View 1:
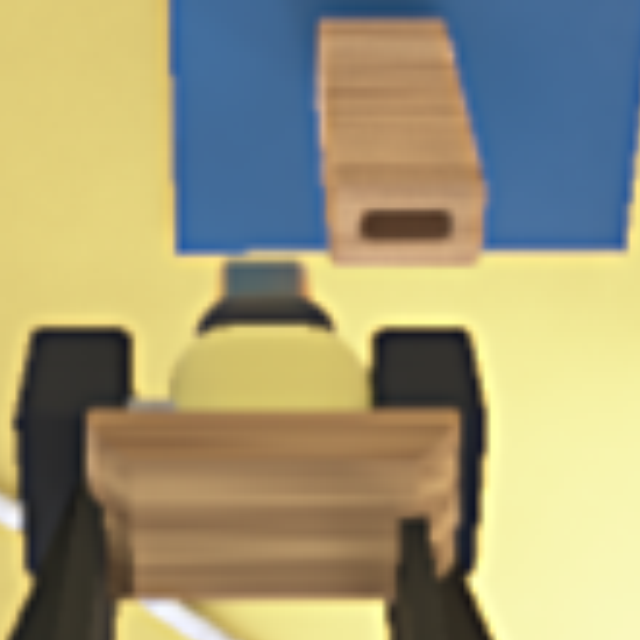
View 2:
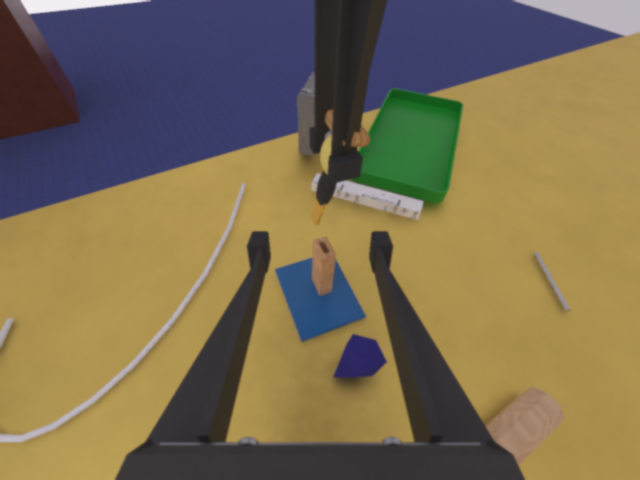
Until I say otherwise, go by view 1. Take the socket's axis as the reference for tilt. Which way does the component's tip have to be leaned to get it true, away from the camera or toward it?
Toward
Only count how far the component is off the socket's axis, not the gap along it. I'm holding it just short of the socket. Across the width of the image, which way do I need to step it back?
To the right.
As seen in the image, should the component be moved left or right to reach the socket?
Right
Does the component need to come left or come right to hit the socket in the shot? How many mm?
Right, 18 mm
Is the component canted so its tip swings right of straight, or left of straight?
Left
